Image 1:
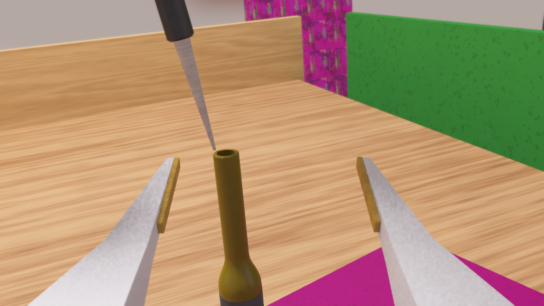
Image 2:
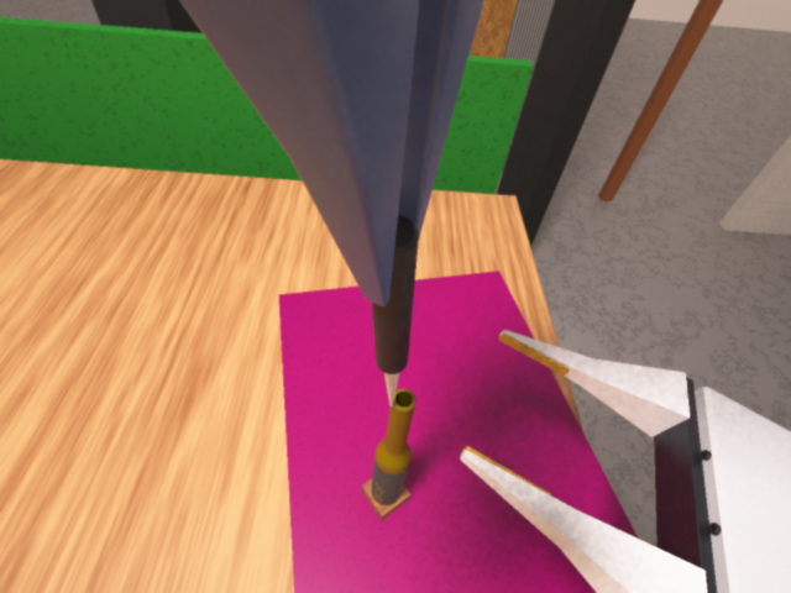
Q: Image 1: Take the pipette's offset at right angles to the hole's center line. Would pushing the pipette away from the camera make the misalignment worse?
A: Yes
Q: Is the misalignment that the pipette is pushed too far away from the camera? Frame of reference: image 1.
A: Yes
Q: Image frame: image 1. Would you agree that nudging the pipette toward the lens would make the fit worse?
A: No
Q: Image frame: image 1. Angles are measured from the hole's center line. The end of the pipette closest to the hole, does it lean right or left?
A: It leans right.
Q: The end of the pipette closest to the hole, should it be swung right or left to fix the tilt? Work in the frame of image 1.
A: It should be swung left.
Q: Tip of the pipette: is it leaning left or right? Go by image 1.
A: Right.
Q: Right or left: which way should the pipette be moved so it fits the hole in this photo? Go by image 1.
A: right
